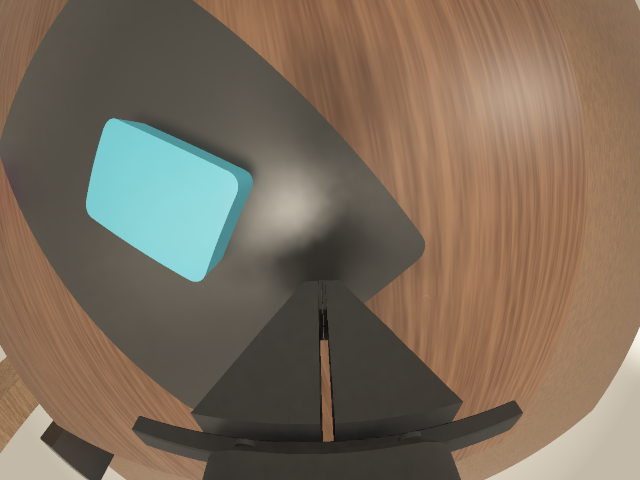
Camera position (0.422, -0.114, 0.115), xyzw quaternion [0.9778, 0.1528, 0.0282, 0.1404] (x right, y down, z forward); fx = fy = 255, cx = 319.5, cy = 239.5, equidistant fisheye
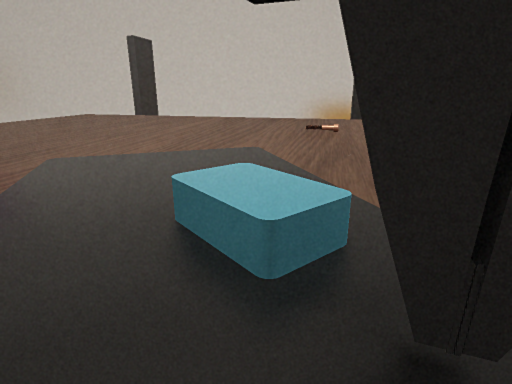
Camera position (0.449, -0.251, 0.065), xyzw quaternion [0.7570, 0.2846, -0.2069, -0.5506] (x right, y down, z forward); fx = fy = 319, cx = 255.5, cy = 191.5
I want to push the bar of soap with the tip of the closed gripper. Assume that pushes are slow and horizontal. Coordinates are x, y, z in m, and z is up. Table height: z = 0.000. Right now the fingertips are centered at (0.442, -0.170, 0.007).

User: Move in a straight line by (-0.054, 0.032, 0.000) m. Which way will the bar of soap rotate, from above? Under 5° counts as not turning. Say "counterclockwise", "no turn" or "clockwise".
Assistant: counterclockwise
